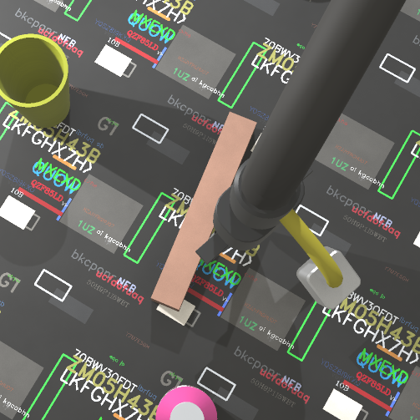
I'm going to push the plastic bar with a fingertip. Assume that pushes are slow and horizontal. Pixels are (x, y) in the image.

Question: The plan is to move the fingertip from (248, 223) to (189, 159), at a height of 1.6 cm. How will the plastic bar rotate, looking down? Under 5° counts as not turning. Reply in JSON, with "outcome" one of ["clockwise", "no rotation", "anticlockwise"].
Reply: {"outcome": "anticlockwise"}
